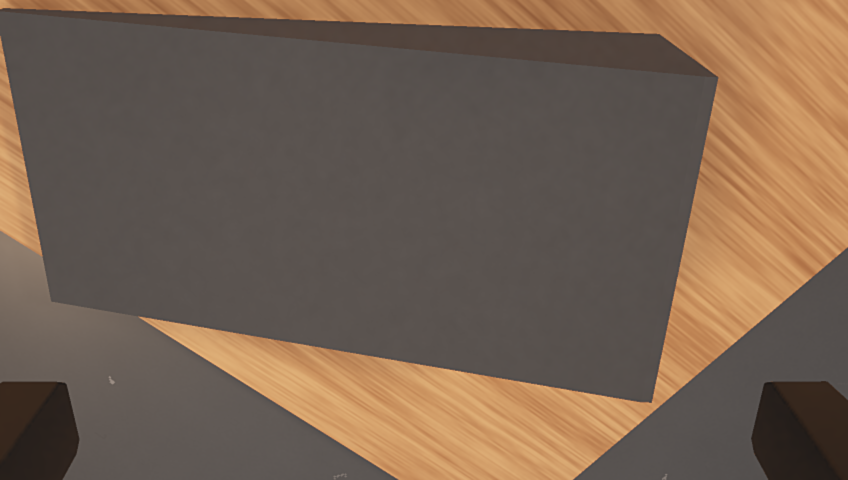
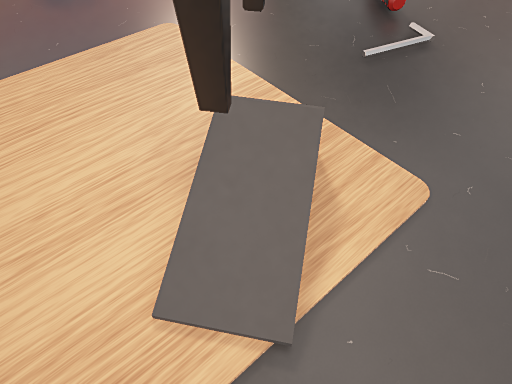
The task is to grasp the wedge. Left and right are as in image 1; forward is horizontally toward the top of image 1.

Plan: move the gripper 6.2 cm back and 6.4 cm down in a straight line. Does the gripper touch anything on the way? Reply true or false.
false
